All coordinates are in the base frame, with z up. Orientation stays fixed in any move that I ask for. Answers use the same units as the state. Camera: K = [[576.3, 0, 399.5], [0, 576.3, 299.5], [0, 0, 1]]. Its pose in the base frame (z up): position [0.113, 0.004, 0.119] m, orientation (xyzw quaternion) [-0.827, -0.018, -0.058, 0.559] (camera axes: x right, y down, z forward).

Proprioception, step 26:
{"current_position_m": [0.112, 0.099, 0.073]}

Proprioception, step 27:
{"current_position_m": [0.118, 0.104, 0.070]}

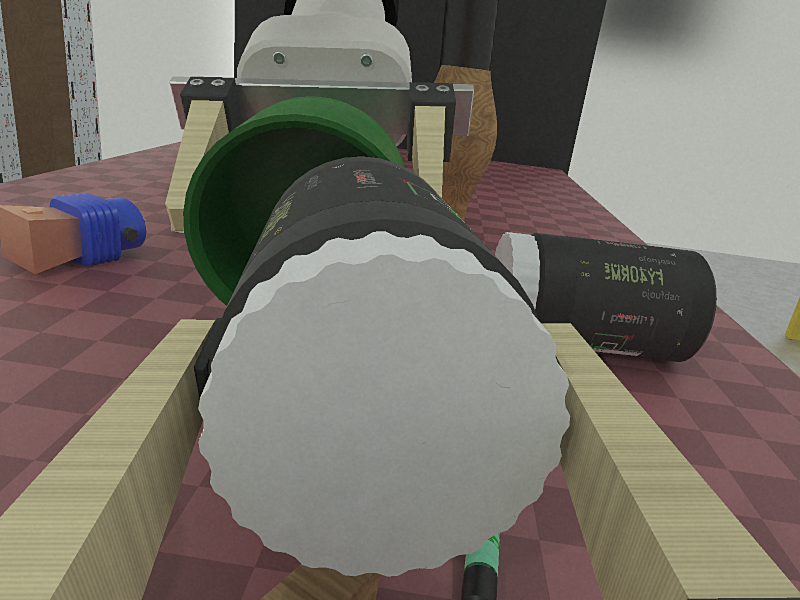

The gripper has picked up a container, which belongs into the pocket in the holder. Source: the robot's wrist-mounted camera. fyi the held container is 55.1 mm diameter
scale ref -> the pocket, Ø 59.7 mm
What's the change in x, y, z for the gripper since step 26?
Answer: [0.006, 0.005, -0.003]

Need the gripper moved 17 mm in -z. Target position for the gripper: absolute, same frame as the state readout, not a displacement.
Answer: [0.118, 0.104, 0.053]

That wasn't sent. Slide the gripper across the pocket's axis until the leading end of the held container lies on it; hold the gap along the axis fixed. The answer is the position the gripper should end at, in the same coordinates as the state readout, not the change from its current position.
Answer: [0.100, 0.104, 0.073]
